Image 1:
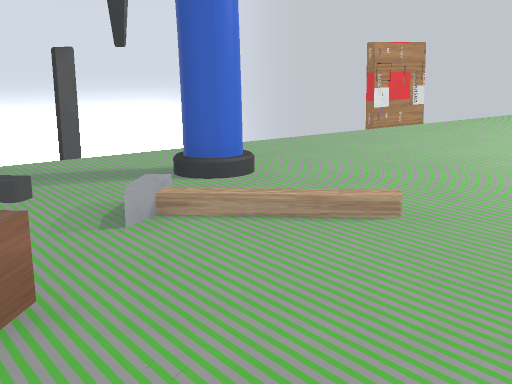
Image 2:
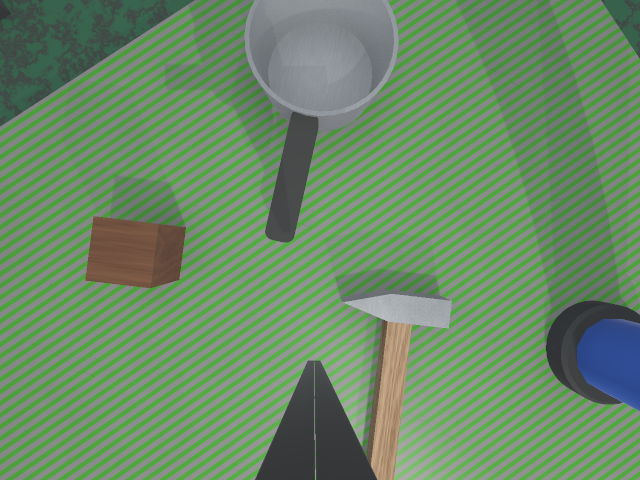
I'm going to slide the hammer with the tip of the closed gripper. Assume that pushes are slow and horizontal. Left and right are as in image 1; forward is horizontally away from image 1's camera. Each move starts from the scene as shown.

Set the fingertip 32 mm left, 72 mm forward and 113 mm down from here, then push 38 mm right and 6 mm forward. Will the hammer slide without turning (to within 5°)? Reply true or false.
true

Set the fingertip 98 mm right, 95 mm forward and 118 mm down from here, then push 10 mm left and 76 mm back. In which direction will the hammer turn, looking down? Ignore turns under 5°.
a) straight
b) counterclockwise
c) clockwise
c

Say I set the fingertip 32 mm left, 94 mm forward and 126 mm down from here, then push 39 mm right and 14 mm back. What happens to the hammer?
It slides along with almost no turn.
